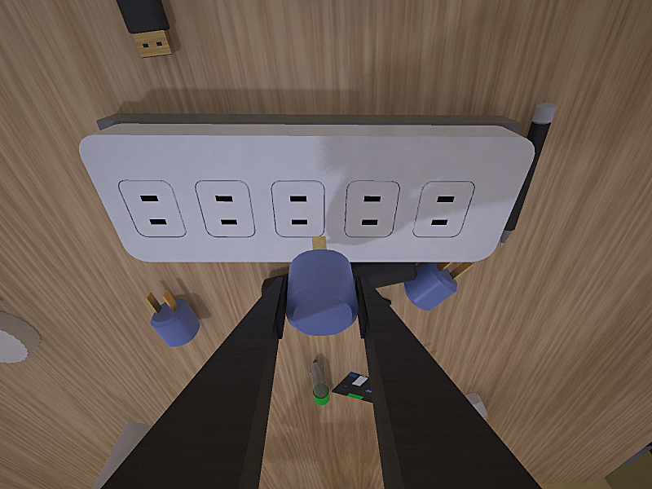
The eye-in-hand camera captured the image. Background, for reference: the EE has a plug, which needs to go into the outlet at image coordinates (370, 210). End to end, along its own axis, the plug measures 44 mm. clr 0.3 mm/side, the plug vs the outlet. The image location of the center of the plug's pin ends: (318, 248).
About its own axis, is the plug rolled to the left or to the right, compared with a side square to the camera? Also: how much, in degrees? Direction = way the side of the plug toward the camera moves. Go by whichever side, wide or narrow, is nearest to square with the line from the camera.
right, 2°

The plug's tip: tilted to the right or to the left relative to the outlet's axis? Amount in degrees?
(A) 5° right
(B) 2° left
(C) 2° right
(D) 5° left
B

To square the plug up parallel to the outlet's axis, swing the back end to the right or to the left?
left

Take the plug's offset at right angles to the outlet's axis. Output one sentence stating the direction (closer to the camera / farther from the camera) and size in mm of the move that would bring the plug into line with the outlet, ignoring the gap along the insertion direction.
Move it 11.0 mm closer to the camera.

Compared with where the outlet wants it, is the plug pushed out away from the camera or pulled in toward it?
Pushed out

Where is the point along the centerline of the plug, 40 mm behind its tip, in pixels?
(322, 309)

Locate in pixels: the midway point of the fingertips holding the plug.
(321, 285)

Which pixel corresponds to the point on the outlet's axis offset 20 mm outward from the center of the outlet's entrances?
(377, 233)

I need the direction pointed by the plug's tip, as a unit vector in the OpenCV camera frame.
[-0.05, -0.58, 0.81]

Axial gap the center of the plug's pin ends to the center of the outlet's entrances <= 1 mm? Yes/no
no

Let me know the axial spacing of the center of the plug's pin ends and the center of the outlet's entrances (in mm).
10.2 mm

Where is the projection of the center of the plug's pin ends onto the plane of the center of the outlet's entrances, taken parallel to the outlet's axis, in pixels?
(319, 236)

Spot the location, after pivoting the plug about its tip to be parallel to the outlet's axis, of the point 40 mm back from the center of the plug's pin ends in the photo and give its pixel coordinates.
(318, 309)

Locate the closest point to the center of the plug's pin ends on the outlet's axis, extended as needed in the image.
(373, 221)
